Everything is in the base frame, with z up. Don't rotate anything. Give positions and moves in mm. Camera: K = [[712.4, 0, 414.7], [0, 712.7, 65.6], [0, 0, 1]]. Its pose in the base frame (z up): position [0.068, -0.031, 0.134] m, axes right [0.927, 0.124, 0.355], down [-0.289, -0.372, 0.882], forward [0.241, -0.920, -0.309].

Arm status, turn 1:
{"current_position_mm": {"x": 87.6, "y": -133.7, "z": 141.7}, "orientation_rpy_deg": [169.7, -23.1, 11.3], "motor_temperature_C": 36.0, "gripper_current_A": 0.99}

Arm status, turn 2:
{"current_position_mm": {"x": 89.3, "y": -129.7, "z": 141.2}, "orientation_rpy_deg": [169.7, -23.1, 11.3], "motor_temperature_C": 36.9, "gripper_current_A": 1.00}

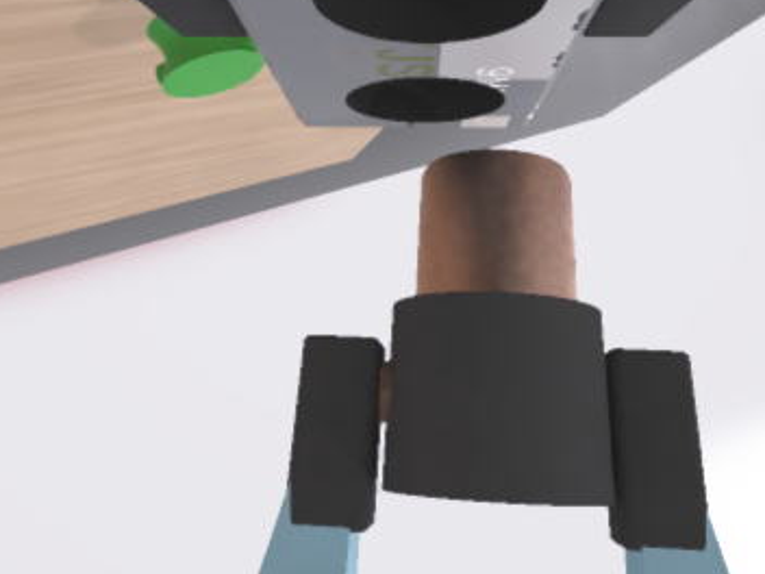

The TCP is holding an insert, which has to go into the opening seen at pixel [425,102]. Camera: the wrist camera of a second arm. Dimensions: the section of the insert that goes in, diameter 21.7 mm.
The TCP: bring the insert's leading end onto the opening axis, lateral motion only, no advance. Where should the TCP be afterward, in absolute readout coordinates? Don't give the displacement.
{"x": 78.3, "y": -120.8, "z": 137.5}
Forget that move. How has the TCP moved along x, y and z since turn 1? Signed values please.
{"x": 1.7, "y": 4.0, "z": -0.5}
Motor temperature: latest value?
36.9 C
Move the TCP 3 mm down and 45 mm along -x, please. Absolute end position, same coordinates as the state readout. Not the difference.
{"x": 44.3, "y": -129.7, "z": 138.2}
